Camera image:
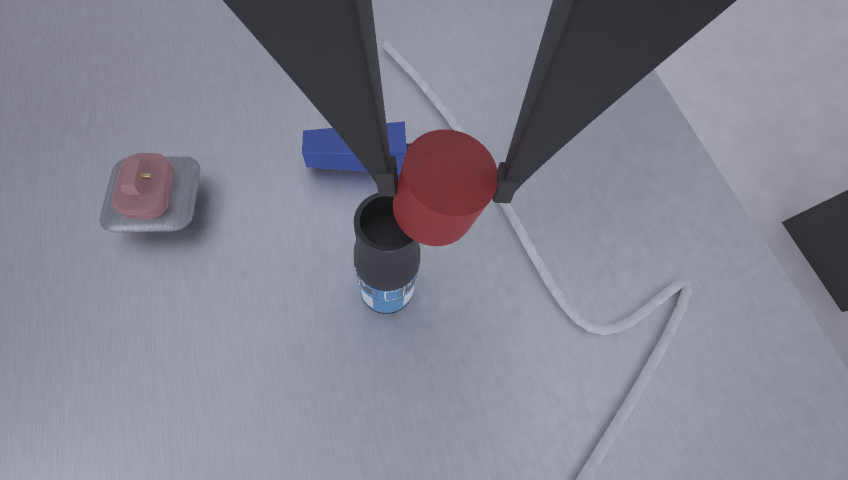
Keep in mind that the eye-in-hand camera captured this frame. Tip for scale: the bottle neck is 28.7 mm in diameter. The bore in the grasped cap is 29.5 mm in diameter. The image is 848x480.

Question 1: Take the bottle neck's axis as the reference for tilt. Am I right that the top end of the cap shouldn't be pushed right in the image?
Yes
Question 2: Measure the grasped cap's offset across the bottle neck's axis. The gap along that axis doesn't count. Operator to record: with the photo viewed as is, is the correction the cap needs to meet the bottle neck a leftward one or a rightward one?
Leftward
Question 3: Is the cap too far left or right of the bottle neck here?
right
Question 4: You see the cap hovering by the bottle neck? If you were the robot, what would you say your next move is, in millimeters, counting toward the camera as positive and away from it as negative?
+4.9 mm
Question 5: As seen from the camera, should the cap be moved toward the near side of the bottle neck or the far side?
near
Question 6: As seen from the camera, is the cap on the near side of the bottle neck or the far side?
far
